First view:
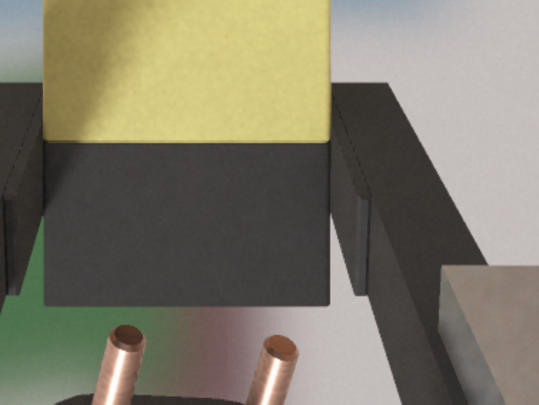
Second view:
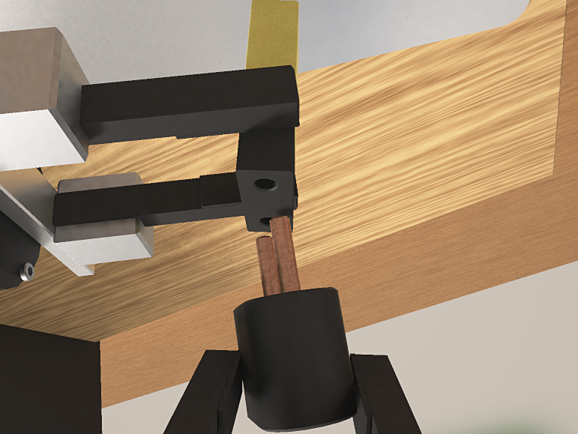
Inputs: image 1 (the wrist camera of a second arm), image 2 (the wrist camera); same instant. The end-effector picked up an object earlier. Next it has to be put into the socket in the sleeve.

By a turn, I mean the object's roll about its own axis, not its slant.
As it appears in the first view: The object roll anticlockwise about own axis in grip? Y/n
yes
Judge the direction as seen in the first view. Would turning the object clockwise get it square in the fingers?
yes
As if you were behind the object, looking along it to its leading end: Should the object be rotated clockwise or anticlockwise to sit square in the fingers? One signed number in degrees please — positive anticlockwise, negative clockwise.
14
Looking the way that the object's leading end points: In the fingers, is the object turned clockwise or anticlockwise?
clockwise
